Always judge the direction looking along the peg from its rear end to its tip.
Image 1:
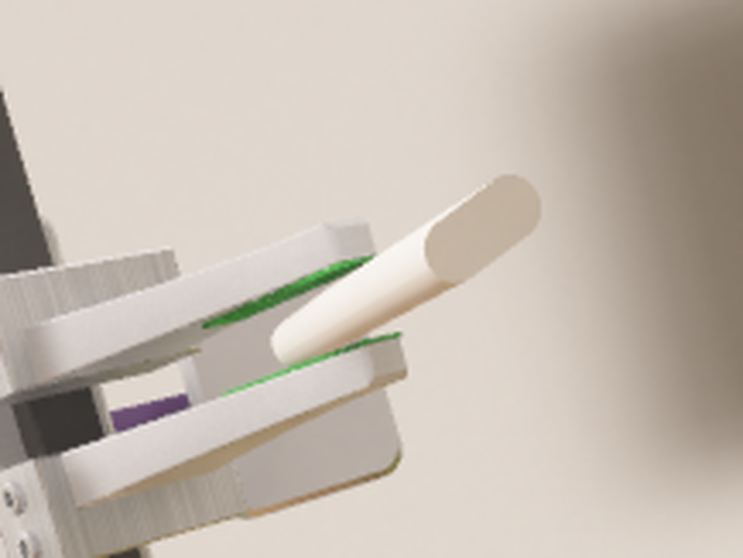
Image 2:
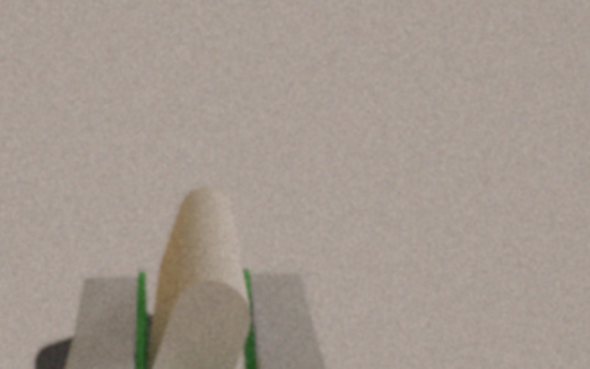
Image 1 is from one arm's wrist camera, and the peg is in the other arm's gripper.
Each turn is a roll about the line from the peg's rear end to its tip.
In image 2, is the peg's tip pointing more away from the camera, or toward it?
Away

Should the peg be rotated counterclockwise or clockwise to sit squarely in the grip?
Counterclockwise

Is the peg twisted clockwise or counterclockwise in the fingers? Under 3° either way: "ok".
Clockwise
